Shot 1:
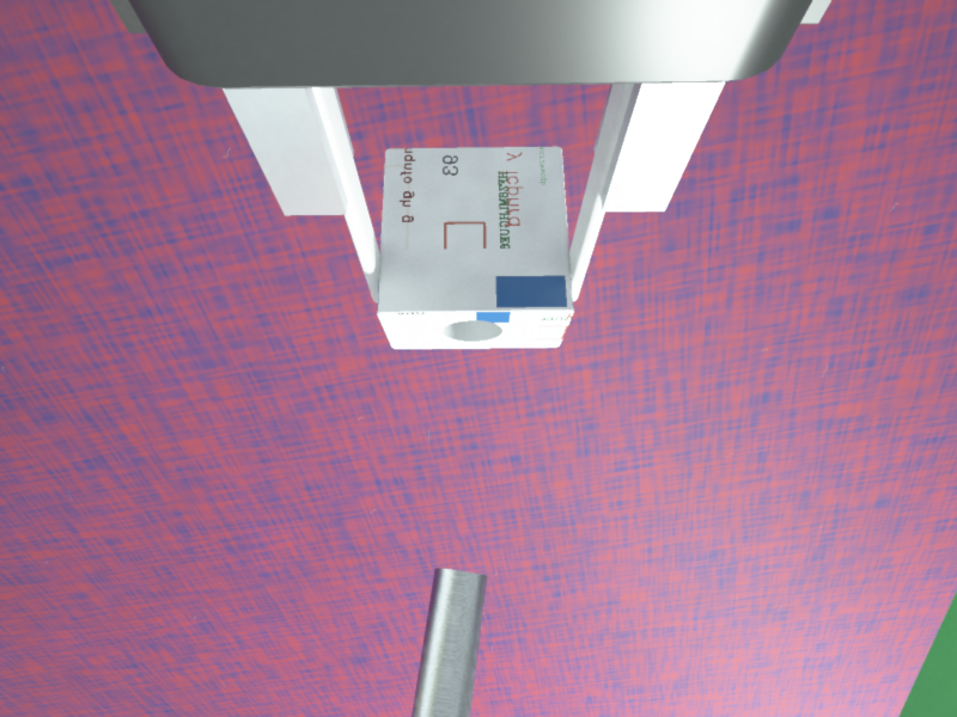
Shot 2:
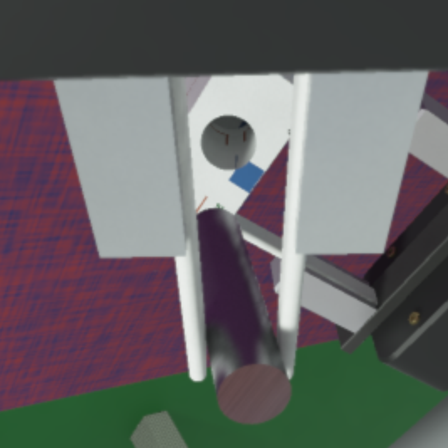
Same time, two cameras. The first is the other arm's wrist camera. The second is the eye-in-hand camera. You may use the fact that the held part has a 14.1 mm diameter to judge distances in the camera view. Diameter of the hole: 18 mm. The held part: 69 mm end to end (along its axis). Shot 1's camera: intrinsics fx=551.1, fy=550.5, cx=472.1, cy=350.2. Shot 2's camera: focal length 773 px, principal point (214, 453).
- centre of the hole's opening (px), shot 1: (472, 331)
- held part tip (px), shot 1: (461, 572)
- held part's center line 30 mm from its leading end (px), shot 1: (442, 704)
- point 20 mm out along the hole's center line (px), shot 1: (473, 397)
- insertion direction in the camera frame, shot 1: [-0.01, -0.95, 0.32]
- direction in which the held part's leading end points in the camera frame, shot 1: [0.14, -0.90, 0.40]
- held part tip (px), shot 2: (213, 234)
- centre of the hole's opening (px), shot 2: (228, 143)
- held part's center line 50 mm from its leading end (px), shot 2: (240, 340)
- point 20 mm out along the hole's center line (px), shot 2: (226, 171)
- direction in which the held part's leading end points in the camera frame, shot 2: [-0.11, -0.65, 0.75]
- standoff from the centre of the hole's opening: 6.6 cm
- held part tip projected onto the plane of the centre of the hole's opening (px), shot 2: (223, 126)
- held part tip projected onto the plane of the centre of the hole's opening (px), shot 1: (460, 336)
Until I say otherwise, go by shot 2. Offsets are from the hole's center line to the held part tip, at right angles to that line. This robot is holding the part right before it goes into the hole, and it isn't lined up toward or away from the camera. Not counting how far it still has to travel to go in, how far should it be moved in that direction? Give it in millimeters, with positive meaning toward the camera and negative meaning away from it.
-5 mm
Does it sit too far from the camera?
No.
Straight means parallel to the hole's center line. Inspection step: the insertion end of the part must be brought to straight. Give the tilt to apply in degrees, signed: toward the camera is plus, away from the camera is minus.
4.9°
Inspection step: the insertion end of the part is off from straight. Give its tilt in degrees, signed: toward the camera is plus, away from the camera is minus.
-4.9°
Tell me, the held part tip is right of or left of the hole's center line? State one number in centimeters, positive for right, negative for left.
-0.2
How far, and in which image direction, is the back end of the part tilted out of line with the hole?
8.8° to the right
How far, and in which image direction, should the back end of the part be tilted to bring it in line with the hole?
8.8° to the left
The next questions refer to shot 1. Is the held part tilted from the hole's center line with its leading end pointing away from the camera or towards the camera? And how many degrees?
away, 5.4°
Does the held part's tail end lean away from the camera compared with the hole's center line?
no
